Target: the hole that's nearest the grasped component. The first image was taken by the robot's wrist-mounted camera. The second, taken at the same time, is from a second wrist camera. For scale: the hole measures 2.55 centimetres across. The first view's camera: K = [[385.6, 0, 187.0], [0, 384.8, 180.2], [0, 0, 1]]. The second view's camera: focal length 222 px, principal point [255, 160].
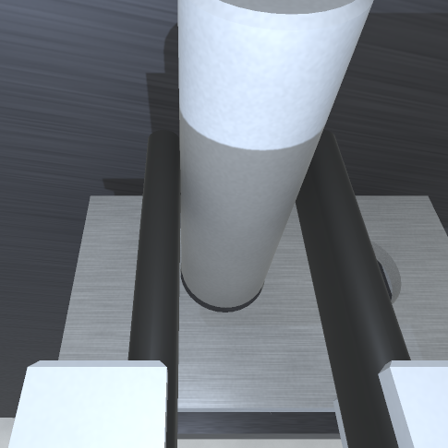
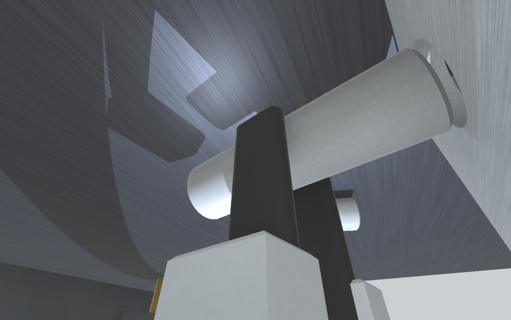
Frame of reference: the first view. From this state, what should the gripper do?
It's lined up and straight, so push it straight in.
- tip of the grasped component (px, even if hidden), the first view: [223, 268]
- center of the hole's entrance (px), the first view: [222, 270]
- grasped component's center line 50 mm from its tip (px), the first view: [243, 155]
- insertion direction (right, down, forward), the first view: [0.00, 0.62, 0.78]
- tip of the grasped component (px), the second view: [429, 88]
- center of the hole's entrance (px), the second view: [437, 83]
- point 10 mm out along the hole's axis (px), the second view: [395, 103]
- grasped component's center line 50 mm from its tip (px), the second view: [272, 161]
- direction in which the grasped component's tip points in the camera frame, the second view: [0.79, -0.39, -0.47]
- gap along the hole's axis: 2.0 mm
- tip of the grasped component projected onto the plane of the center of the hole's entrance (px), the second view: [438, 84]
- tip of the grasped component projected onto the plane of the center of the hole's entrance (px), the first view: [222, 271]
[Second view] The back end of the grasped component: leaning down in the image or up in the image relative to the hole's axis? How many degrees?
0°
